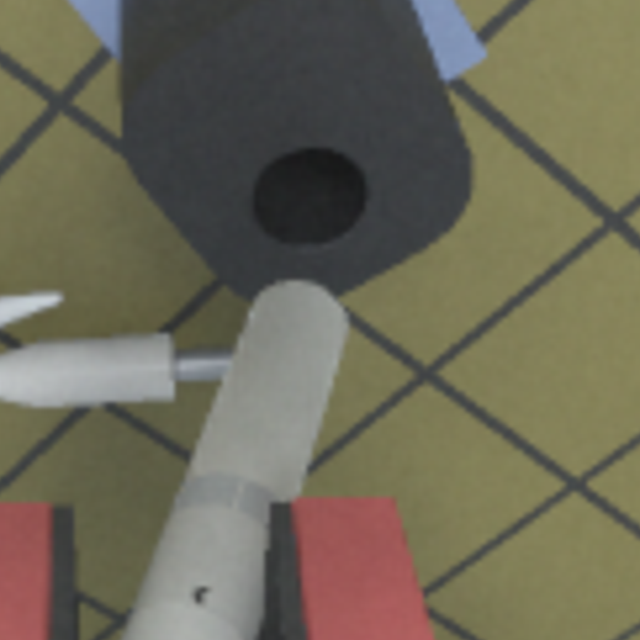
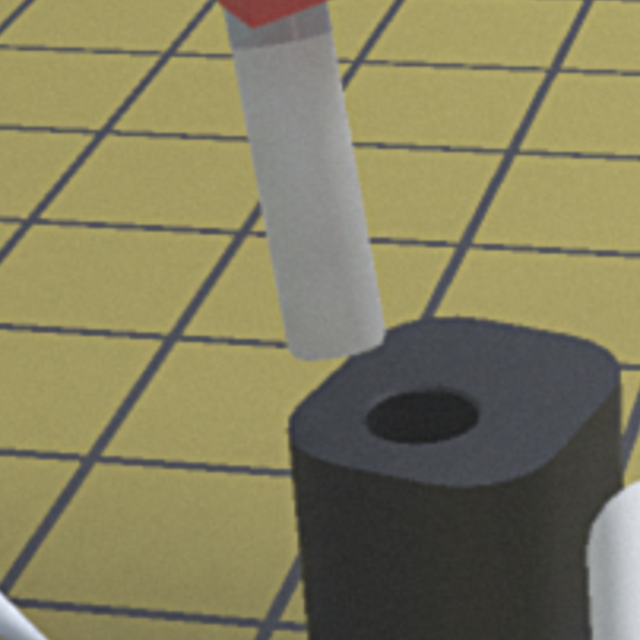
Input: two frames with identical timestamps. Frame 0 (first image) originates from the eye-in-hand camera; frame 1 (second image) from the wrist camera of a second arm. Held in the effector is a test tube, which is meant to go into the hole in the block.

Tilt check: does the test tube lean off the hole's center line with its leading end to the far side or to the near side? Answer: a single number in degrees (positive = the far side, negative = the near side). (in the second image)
-16
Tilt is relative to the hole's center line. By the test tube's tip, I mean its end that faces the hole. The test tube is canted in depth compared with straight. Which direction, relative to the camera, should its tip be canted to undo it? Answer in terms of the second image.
Away from the camera
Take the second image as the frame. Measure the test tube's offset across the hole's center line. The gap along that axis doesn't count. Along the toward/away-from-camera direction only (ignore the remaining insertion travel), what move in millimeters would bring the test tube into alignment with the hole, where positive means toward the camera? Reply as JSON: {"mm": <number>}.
{"mm": -2.4}
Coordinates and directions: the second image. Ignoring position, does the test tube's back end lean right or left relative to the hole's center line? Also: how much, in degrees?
6° left
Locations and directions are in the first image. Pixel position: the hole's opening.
x=310, y=201
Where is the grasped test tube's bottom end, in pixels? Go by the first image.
x=300, y=318
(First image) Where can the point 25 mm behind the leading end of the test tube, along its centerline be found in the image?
x=255, y=446
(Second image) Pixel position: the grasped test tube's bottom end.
x=338, y=348
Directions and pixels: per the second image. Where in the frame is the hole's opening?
x=421, y=414
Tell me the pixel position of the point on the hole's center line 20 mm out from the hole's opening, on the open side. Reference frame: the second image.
x=411, y=265
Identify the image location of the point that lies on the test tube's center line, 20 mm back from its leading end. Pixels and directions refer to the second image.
x=307, y=183
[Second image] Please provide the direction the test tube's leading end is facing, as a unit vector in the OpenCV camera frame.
[0.16, 0.94, 0.29]
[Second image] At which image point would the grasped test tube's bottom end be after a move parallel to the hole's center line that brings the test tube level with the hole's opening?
x=344, y=429
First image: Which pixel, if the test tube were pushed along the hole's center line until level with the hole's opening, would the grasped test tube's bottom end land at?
x=291, y=266
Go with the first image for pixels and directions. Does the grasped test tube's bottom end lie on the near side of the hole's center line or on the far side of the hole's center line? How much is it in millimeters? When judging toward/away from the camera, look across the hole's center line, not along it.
9.0 mm to the far side
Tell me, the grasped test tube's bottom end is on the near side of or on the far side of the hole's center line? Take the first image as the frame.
Far side
